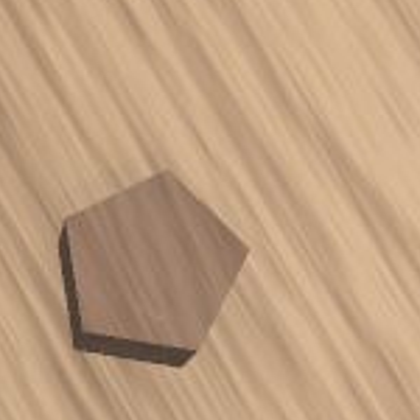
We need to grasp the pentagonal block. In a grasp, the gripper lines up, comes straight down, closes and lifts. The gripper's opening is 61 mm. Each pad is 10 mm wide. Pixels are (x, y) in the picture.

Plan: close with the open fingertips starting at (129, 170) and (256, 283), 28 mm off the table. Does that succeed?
Yes
